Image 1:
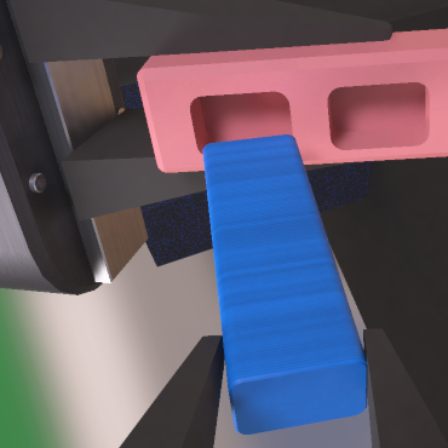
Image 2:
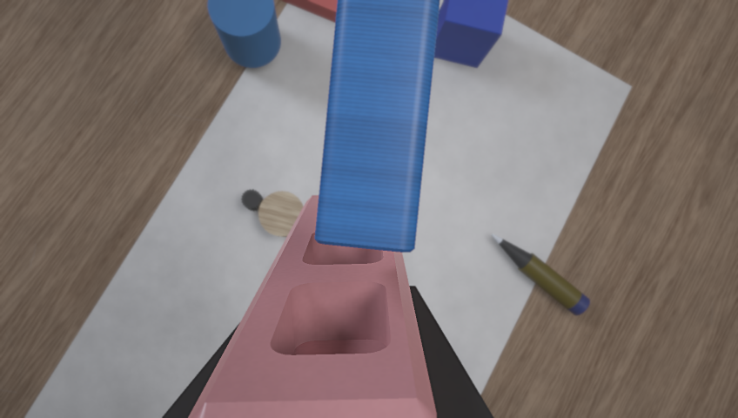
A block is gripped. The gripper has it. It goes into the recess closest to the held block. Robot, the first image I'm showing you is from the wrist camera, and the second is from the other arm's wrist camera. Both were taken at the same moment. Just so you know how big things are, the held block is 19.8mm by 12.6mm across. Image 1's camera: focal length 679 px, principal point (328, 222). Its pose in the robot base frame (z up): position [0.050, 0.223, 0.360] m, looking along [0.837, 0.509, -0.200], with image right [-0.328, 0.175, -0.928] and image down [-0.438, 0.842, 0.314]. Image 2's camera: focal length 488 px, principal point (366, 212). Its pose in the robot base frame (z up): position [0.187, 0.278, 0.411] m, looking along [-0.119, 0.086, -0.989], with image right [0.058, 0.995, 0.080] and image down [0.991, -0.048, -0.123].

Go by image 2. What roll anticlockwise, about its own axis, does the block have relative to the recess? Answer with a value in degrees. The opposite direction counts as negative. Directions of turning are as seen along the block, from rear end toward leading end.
-3
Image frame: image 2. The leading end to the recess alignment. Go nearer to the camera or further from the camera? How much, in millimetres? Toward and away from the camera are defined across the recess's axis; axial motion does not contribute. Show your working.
Image 2: leading end at (366, 242), recess at (334, 312)
Image 1: leading end at (251, 162), recess at (242, 125)
Let g be the gap along the axis, d the offset away from image 2's camera, and s the offset to the right in image 2
s ≈ 4.9 mm
In image 2 it looks 9.4 mm out along the axis: 0.9 g + 0.43 d - 0.02 s = 9.4
In image 1 it looks 4.4 mm across the axis (right is positive): 0.88 d + 0.47 s = 4.4
Solving: g = 9.4 mm, d = 2.4 mm
Final answer: Nearer, 2.4 mm
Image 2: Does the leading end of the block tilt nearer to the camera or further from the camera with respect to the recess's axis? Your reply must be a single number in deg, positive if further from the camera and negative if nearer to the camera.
-12
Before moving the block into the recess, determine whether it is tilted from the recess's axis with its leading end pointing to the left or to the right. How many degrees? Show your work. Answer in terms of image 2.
Leading end at (366, 242)
30 mm back along its center line: (388, 27)
If it were straight, that would be at (360, 13)
The difference has a component of 30.1 px to the right
At about 7.56 px/mm, that's 30.1 / 7.56 = 4.0 mm
Its rear end leans asin(4.0 / 30) = 8° that way, so its leading end points to the left
Final answer: Left, 8 degrees
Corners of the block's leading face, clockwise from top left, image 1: (203, 144), (293, 134), (296, 179), (210, 190)
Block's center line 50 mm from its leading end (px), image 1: (286, 330)
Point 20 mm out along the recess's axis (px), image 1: (228, 166)
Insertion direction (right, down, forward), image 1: [0.03, -0.52, 0.85]
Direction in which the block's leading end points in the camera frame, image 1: [-0.20, -0.60, 0.78]
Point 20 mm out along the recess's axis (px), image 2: (328, 171)
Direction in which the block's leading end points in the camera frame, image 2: [-0.10, 0.99, 0.03]
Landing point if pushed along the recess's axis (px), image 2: (368, 303)
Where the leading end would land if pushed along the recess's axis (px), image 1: (256, 144)
